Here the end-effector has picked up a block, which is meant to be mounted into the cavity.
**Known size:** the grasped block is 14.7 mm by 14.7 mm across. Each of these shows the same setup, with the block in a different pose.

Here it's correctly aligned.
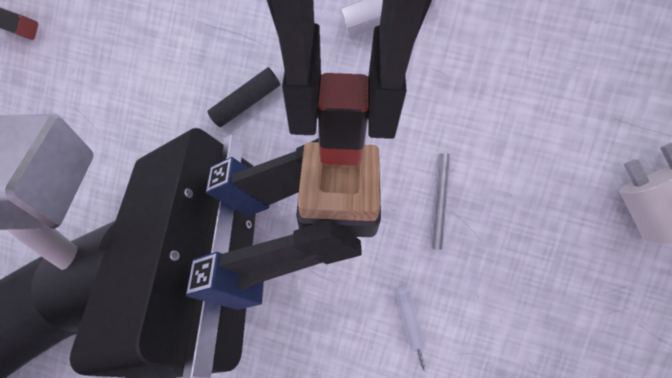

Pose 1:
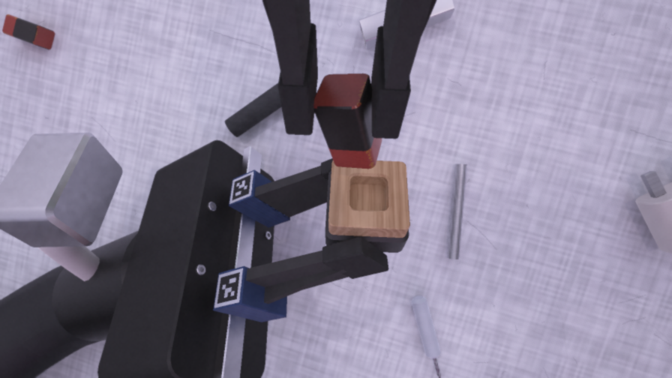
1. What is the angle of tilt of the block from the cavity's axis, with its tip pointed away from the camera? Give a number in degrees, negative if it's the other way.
-3

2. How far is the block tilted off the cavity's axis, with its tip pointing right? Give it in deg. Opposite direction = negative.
15

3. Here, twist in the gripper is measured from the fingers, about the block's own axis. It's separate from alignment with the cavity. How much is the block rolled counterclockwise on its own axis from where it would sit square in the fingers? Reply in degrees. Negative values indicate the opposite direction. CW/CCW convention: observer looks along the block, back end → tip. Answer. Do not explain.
-13

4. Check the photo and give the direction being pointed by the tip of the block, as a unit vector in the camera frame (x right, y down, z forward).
[0.24, 0.56, 0.79]

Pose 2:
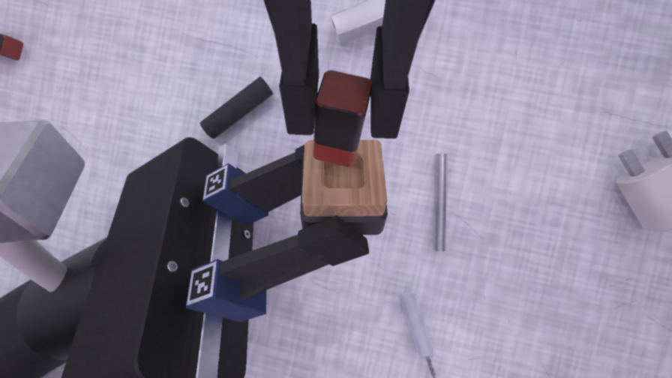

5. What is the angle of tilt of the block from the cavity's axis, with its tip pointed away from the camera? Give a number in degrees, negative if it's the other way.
4

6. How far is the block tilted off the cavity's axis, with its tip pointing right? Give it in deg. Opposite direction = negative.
-4

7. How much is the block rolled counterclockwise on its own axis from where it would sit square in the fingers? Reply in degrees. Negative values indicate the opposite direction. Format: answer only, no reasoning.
-10

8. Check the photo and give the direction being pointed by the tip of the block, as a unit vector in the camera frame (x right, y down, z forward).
[-0.08, 0.48, 0.88]

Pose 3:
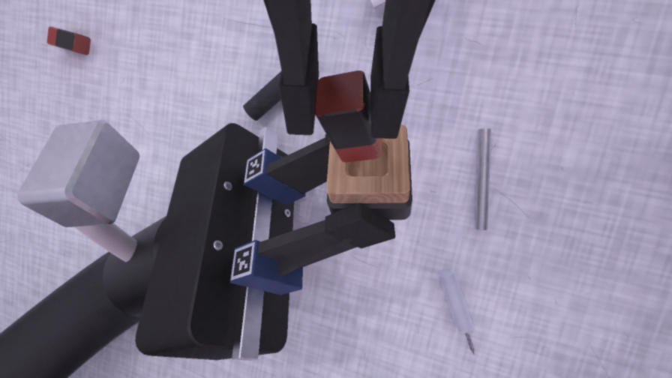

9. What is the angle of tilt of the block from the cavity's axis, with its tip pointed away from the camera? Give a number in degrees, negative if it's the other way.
2

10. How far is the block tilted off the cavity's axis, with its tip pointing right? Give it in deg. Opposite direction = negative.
9

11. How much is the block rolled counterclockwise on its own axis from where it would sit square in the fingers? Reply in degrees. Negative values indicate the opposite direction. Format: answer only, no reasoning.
1

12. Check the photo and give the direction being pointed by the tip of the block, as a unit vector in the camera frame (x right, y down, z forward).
[0.28, 0.41, 0.87]

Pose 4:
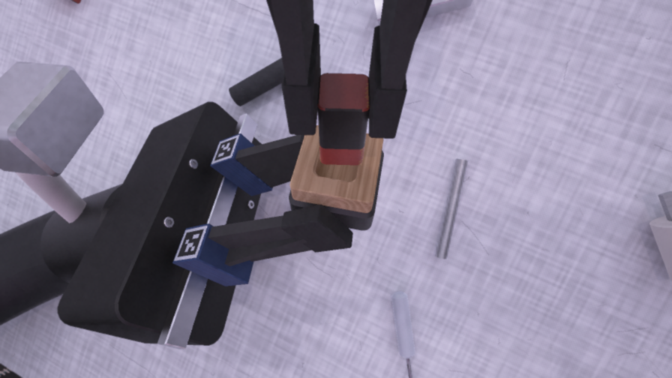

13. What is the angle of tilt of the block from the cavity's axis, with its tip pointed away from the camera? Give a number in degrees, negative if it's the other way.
0

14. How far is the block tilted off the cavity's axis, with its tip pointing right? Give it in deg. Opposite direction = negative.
0

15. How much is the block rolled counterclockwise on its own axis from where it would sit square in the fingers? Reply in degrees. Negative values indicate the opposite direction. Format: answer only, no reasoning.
1

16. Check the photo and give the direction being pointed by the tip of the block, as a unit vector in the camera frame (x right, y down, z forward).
[-0.01, 0.50, 0.87]

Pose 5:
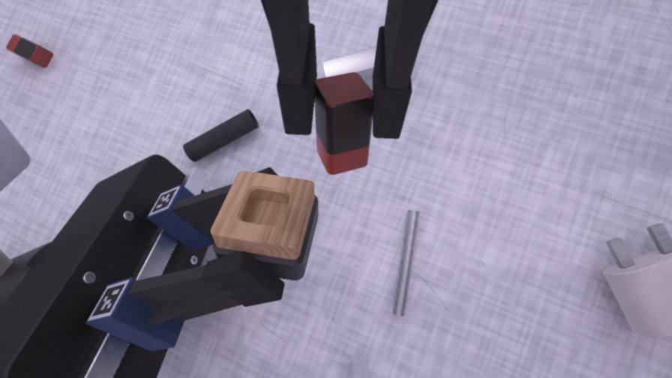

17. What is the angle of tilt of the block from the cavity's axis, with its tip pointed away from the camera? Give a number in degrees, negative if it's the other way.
-1

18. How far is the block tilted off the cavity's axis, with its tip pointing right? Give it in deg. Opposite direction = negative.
2

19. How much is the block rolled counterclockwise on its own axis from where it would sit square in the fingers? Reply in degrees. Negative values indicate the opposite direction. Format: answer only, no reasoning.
22

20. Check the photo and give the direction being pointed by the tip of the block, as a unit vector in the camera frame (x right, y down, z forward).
[-0.01, 0.65, 0.76]

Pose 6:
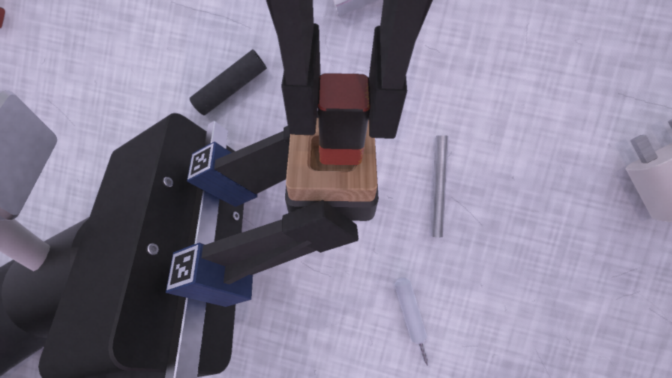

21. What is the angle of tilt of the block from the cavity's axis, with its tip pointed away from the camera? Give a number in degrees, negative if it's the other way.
0

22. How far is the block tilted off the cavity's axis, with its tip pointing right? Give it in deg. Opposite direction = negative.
-1

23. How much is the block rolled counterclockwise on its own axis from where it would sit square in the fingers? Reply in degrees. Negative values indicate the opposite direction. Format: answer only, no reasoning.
2

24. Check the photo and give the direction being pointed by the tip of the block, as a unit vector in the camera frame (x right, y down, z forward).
[-0.02, 0.49, 0.87]

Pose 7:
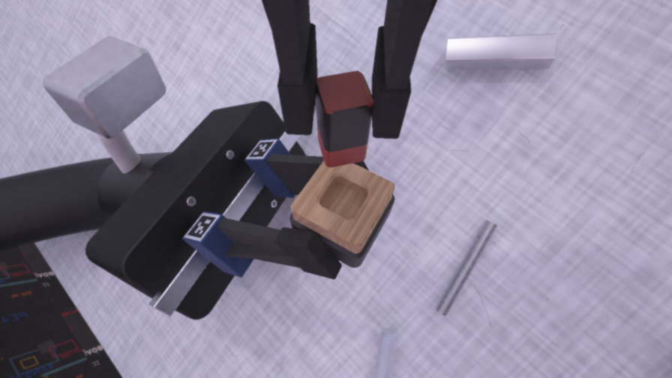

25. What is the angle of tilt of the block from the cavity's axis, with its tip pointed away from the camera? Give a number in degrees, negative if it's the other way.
0

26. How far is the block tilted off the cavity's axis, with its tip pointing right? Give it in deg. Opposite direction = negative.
0

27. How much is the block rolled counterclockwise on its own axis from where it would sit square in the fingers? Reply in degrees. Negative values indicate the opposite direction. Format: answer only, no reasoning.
17

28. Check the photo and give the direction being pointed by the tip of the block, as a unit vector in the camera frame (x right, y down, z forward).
[-0.01, 0.50, 0.87]
